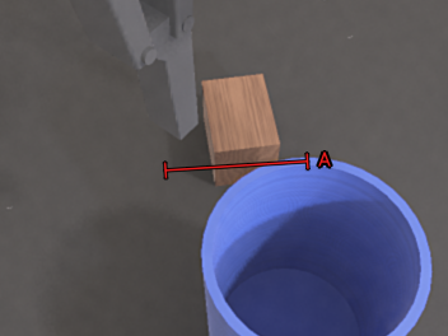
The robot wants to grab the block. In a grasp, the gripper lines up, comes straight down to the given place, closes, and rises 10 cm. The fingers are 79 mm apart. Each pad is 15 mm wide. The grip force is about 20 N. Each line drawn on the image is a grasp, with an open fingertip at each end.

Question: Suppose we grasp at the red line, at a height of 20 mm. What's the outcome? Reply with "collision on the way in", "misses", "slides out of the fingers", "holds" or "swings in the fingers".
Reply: holds
